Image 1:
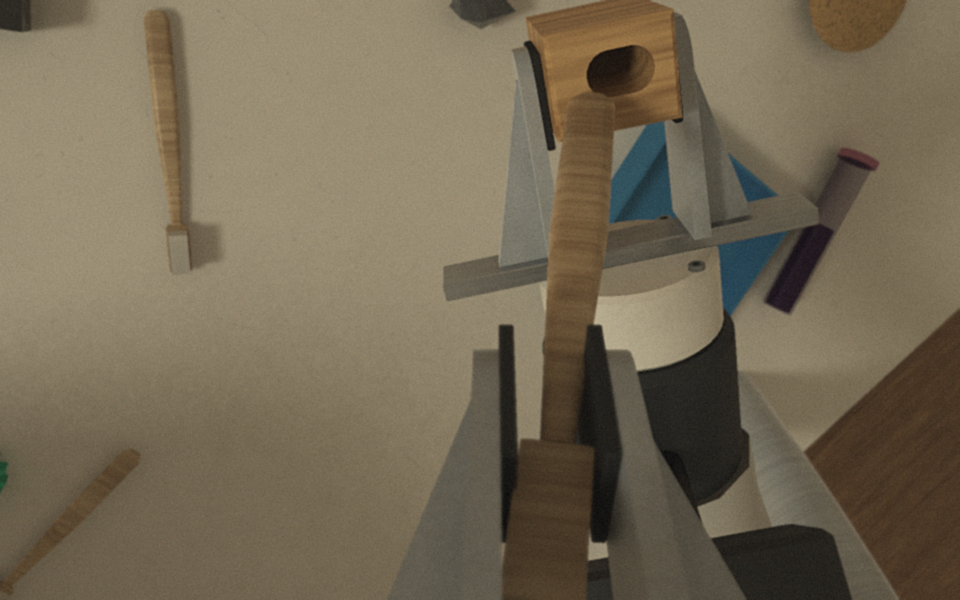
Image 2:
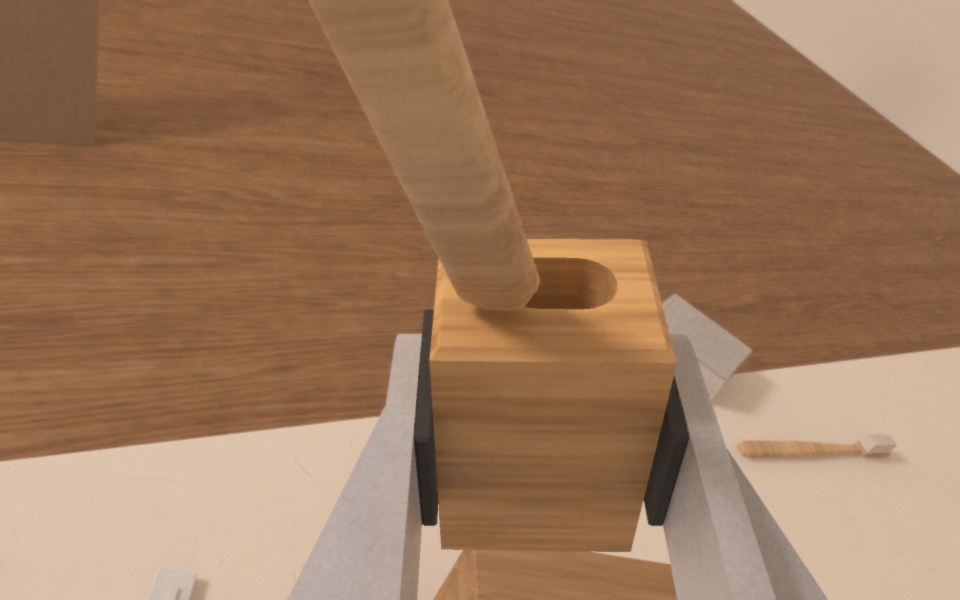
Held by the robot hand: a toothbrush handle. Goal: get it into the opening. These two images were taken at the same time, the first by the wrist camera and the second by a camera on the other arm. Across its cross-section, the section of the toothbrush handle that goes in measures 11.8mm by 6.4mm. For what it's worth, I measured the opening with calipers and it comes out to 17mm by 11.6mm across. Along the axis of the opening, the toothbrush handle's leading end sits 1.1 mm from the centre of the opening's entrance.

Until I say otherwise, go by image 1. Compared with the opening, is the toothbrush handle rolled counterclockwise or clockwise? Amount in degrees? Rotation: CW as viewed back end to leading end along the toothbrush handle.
11.6° clockwise
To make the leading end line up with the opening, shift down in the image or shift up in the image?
up
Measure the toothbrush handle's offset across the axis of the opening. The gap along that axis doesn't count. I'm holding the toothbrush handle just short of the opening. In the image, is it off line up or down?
down
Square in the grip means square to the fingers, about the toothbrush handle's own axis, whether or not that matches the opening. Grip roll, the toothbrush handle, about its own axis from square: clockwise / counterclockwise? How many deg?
0.2° counterclockwise
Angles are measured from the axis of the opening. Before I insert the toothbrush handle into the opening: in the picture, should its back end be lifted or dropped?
Lifted
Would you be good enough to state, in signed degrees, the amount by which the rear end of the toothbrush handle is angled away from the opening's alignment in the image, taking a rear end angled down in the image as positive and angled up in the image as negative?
+17.8°
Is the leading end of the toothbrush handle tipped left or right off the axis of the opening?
right
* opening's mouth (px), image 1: (620, 71)
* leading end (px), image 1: (591, 99)
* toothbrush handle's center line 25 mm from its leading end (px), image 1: (586, 154)
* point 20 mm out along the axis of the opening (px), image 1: (638, 86)
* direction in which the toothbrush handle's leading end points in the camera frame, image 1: [0.16, -0.69, 0.71]
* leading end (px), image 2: (503, 299)
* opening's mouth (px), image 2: (558, 282)
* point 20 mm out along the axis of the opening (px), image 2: (569, 161)
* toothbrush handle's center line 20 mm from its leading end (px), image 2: (465, 207)
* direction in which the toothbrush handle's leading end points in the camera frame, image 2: [0.25, 0.53, 0.81]
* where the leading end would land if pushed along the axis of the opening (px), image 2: (503, 305)
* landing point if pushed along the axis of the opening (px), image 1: (591, 98)
